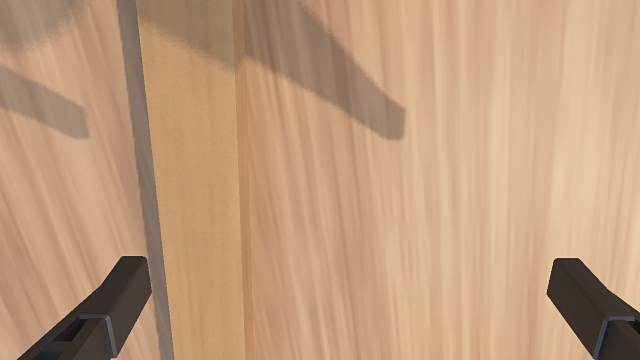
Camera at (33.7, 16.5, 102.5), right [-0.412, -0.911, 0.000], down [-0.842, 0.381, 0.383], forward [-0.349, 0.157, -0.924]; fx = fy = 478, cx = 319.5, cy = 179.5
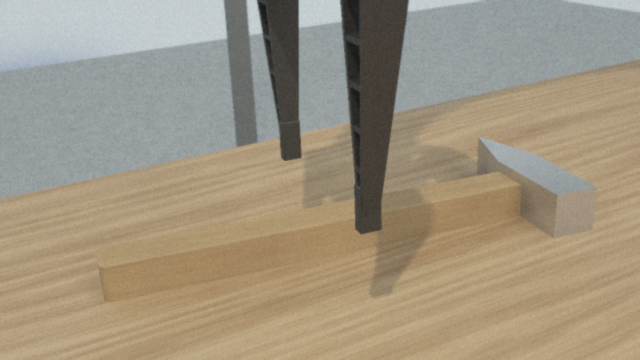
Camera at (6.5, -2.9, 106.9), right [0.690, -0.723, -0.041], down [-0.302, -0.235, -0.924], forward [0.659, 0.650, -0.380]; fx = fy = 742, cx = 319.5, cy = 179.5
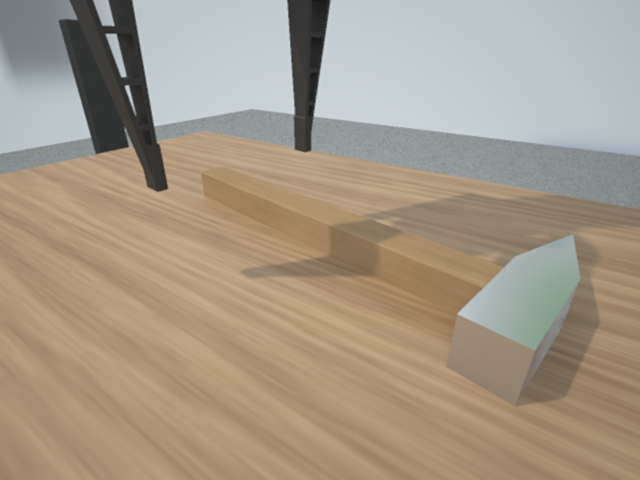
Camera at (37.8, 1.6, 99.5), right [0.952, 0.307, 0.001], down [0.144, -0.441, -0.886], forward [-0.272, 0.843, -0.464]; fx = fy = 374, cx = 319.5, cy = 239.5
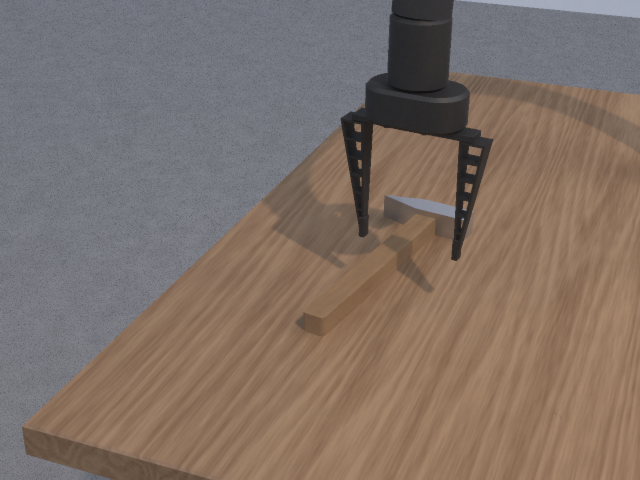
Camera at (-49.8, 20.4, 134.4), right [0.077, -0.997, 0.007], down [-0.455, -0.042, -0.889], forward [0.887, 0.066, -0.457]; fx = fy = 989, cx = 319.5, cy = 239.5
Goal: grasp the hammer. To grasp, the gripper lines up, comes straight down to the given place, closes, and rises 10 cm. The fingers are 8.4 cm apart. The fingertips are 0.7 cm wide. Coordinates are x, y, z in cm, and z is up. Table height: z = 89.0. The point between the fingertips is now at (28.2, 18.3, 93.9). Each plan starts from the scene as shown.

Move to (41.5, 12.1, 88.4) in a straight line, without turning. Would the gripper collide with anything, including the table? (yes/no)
yes

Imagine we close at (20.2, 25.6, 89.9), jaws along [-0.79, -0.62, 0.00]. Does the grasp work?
No

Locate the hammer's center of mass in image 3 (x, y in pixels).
(484, 291)

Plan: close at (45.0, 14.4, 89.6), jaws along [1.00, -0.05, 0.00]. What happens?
A finger hits the hammer on the way in.

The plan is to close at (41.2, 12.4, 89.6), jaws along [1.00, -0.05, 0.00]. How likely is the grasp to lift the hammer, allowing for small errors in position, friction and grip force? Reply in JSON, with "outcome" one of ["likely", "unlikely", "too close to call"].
{"outcome": "too close to call"}

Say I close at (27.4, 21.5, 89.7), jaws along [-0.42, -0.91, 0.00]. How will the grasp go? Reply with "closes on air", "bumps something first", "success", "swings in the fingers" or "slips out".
swings in the fingers

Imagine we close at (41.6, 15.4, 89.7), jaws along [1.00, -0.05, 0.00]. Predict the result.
It's held firmly, and lifts cleanly.

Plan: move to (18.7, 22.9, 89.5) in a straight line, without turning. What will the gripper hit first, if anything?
The hammer

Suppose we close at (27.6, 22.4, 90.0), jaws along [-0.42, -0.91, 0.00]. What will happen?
It swings in the fingers, since they grip too far from its center of mass.
